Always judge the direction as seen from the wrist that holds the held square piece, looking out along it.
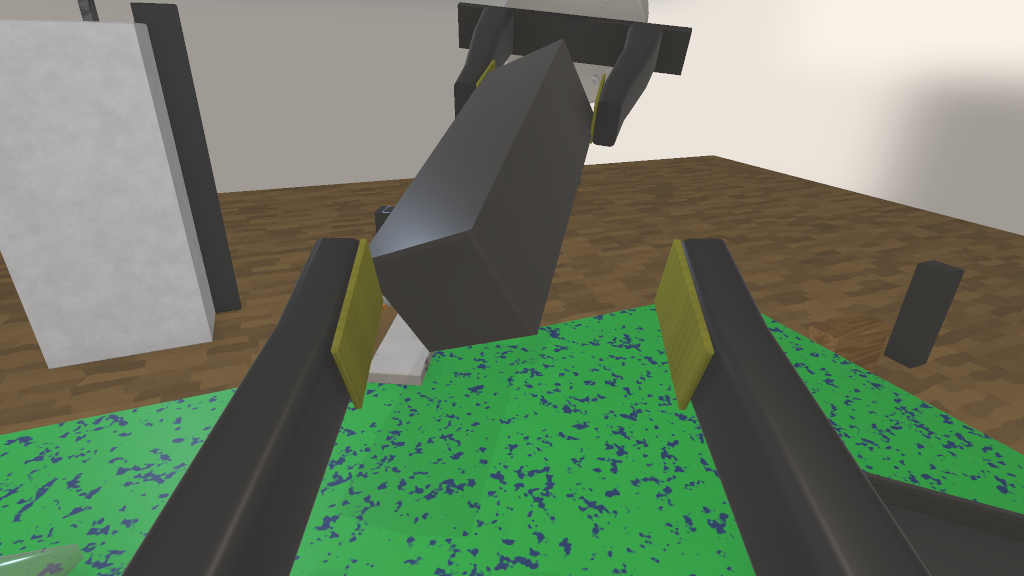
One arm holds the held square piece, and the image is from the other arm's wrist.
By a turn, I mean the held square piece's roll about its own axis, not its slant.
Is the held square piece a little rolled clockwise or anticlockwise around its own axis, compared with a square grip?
clockwise
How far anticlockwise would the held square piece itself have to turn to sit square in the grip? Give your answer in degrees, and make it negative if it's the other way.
+29
